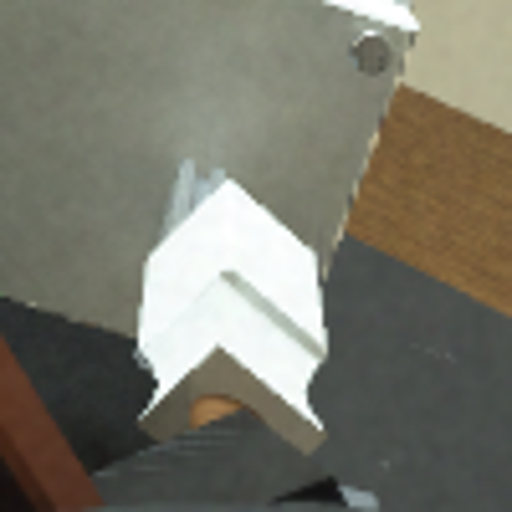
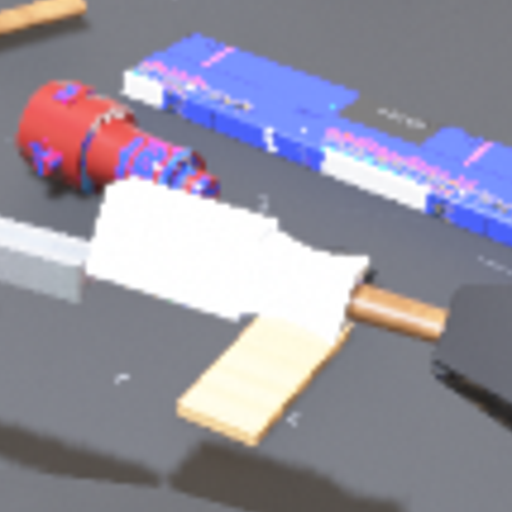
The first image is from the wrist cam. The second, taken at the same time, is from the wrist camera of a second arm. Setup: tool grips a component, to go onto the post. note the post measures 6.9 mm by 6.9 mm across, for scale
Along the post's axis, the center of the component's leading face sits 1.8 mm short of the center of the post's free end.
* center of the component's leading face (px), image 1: (231, 259)
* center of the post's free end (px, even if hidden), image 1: (181, 305)
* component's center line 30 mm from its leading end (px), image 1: (231, 384)
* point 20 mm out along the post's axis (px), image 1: (173, 371)
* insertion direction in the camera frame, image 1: [-0.10, -0.38, 0.92]
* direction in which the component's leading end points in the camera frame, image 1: [-0.11, -0.46, 0.88]
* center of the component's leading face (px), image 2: (109, 224)
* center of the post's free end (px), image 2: (88, 273)
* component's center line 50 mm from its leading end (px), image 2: (425, 323)
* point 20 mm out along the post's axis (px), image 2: (208, 307)
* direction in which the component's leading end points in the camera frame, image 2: [-0.92, -0.30, 0.25]
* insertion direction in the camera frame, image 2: [-0.91, -0.26, 0.33]
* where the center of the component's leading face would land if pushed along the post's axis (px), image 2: (98, 221)
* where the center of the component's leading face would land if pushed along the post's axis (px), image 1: (231, 254)

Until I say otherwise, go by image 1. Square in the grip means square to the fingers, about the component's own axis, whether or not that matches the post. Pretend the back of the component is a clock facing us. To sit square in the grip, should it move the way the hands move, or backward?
It should move the way the hands move, 21°.

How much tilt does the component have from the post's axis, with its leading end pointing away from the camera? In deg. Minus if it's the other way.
-5

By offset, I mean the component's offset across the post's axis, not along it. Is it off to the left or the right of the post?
right

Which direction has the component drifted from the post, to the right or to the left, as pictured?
It has drifted to the right.

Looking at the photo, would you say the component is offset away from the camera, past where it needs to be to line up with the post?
No

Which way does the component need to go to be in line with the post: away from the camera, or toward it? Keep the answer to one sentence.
It needs to go away from the camera.

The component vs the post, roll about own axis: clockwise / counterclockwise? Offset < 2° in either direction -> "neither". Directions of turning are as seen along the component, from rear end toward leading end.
clockwise

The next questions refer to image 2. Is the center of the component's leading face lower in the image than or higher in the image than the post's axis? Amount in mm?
higher, 8.2 mm

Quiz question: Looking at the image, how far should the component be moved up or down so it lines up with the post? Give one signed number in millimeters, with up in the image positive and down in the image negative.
-8.2 mm
